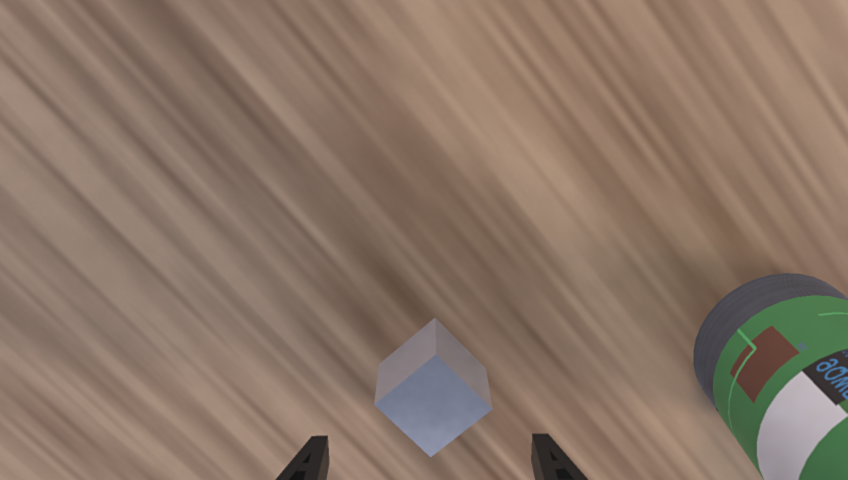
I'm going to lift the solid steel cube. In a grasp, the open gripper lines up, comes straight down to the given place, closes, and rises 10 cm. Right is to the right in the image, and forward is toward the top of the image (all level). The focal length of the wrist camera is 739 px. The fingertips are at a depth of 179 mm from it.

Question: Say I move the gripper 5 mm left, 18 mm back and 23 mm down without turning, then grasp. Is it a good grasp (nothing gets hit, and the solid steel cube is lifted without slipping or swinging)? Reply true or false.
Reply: false

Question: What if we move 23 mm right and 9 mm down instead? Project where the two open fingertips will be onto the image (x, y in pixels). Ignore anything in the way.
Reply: (423, 427) and (616, 425)
